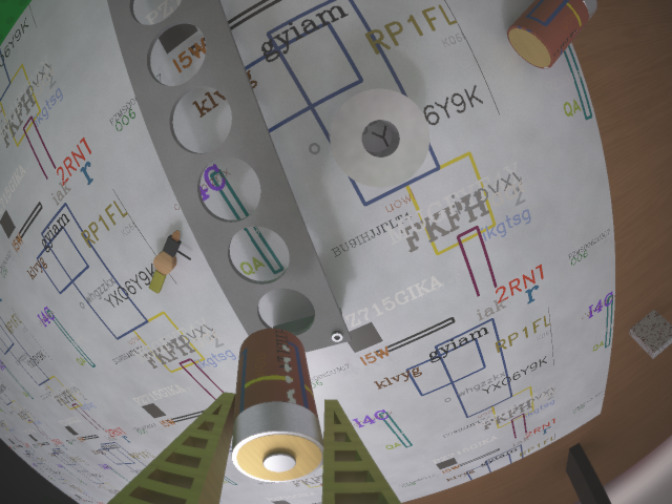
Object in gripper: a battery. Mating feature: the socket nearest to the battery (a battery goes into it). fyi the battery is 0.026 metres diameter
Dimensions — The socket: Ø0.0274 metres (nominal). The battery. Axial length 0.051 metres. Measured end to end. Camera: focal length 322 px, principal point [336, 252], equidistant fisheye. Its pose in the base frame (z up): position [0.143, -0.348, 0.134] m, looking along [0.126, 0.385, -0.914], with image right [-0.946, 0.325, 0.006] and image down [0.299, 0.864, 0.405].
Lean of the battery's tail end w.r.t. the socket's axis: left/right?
right
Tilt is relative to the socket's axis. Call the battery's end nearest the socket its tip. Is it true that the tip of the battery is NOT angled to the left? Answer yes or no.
no
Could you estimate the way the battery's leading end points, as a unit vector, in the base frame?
[0.20, 0.02, -0.98]
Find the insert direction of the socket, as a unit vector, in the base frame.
[0.00, 0.00, -1.00]
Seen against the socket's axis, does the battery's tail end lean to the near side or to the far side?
near side
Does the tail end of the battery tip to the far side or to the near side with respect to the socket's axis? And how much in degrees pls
near side, 8 degrees
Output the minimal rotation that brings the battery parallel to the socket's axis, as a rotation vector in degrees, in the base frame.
[-1, 12, 0]
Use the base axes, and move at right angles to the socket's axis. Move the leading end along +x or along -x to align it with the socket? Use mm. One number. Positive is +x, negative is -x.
-1.7
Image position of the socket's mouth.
[285, 313]
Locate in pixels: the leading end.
[272, 355]
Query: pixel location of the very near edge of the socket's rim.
[291, 289]
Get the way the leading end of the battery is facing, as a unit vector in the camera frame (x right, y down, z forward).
[-0.19, -0.32, 0.93]
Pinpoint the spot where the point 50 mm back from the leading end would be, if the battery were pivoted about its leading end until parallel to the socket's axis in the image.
[248, 467]
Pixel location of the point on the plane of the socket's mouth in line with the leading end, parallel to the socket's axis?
[282, 313]
